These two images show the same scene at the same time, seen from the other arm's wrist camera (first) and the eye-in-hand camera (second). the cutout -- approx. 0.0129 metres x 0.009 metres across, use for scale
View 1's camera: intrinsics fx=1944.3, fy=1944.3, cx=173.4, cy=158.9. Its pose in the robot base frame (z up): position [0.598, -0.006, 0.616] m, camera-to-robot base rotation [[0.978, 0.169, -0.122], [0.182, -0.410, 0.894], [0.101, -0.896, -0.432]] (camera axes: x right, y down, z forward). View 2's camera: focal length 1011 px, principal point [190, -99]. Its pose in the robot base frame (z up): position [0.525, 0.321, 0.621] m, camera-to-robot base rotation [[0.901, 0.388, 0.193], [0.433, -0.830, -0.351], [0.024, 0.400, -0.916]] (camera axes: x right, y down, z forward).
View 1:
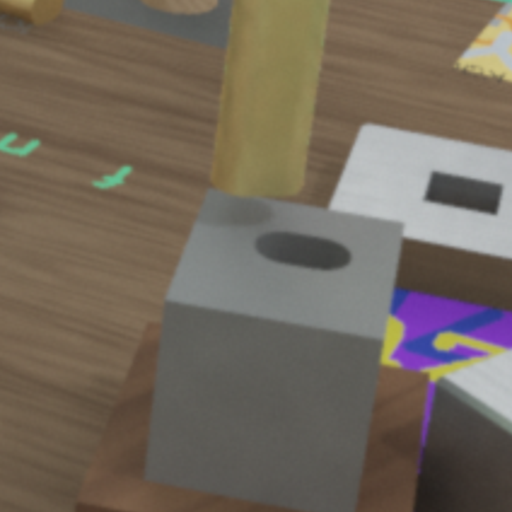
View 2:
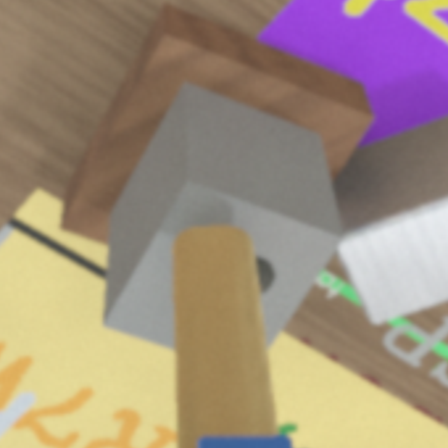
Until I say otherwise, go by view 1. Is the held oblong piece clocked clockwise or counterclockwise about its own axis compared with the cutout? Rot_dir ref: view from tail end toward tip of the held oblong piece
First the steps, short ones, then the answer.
Across its tip, its midline runs from [212, 183] to [299, 182]
Matched to the cutout, that would run from [211, 175] to [301, 190]
So it's rolled about 25° counterclockwise
=> counterclockwise
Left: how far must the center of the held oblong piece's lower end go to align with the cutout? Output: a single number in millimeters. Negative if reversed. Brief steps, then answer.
Tip at [256, 183], cutout at [302, 250]
Gap along the axis ≈ 5.1 mm
Pushed straight in, it lands at [252, 216]
Its miss has a component of 55.0 px left
Scale that way ≈ 7.59 px/mm
Offset = 55.0 / 7.59 = 7.2 mm
=> -7.2
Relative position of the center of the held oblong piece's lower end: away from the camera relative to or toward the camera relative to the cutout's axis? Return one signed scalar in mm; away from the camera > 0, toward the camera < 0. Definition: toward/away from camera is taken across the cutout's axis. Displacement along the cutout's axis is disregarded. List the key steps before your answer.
View 1: tip at [256, 183], cutout at [302, 250]
View 2: tip at [212, 248], cutout at [236, 272]
Let g be the gap along the axis, d the offset away from view 1's camera, and s the offset to the right in view 1
s ≈ -7.3 mm
In view 1 it looks 7.9 mm out along the axis: 0.89 g + 0.47 d + 0.01 s = 7.9
In view 2 it looks -3.7 mm out along the axis: 0.69 g - 0.65 d + 0.32 s = -3.7
Solving: g = 5.0 mm, d = 7.4 mm
=> 7.4
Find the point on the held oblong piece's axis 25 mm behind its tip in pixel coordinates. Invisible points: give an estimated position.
[280, 6]
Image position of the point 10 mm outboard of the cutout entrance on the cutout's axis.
[313, 182]
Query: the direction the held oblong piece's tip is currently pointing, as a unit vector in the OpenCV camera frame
[-0.11, 0.91, 0.41]
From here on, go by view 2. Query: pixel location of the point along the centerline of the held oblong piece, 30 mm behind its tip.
[226, 417]
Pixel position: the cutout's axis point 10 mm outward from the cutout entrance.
[240, 321]
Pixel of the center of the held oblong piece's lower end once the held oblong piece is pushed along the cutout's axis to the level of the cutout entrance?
[211, 225]
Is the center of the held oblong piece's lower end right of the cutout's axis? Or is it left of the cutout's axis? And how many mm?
left, 3.3 mm
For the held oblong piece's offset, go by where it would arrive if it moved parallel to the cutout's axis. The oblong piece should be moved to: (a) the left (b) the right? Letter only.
b
